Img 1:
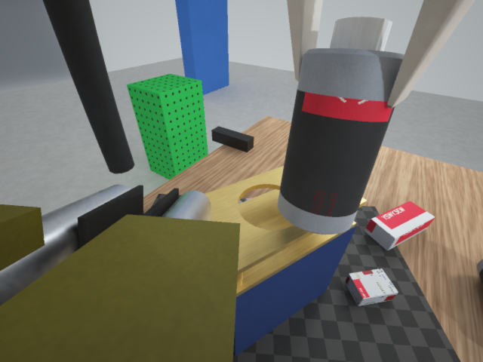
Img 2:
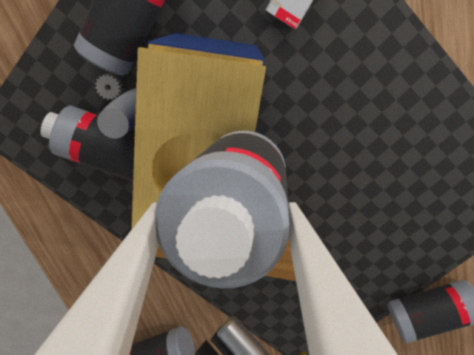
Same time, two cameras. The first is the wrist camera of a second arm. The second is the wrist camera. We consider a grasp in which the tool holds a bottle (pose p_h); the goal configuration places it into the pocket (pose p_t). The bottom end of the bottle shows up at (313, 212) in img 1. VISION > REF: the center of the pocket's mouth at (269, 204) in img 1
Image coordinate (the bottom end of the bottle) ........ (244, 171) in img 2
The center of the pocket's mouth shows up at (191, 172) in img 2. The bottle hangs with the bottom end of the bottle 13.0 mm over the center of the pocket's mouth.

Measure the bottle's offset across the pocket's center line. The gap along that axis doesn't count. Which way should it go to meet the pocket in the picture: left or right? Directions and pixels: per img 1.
Left

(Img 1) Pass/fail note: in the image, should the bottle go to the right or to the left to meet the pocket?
To the left

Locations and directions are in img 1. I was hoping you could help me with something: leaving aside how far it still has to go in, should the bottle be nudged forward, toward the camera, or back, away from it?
back

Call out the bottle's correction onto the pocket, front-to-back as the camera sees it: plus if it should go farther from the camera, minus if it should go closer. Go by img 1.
+12.4 mm

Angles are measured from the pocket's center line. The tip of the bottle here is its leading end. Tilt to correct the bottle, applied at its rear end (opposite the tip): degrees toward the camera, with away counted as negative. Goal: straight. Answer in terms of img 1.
12°

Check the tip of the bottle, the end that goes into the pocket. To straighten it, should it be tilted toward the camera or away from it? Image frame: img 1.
Away from it
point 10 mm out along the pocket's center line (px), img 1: (271, 194)
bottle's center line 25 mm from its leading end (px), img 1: (322, 176)
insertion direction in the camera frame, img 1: [-0.02, 0.79, 0.61]
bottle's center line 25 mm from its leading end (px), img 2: (239, 182)
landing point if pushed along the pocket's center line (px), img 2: (244, 162)
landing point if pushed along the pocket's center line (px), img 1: (309, 226)
